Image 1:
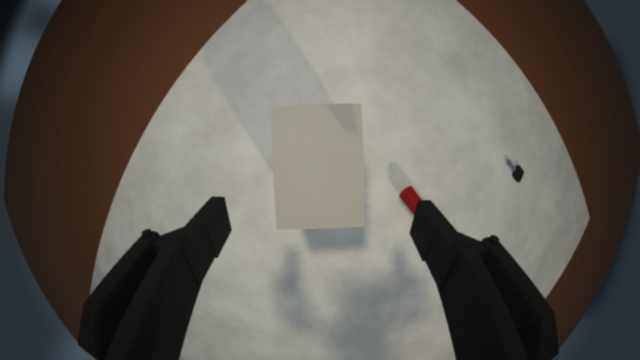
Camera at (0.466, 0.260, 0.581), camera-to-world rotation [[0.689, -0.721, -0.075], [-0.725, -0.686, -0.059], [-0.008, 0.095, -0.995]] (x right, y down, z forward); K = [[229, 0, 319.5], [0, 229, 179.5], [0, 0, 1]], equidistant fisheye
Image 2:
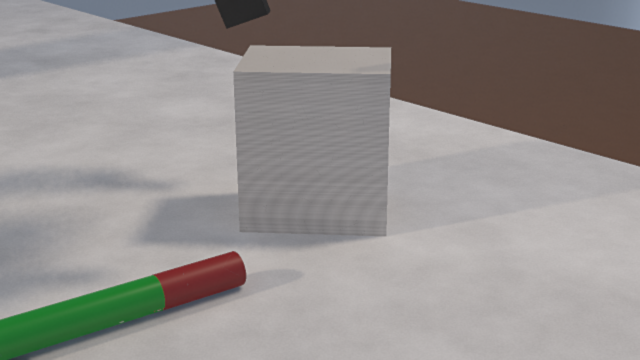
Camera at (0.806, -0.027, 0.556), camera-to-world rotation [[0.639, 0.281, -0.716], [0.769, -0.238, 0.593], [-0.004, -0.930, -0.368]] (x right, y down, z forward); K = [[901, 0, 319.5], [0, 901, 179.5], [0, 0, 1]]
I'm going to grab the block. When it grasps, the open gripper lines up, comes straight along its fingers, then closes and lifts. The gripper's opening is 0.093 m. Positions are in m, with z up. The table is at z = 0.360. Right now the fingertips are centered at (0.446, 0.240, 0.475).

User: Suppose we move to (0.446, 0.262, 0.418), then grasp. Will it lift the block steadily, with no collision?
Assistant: Yes

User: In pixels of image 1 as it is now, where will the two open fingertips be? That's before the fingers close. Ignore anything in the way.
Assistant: (238, 175) and (364, 177)
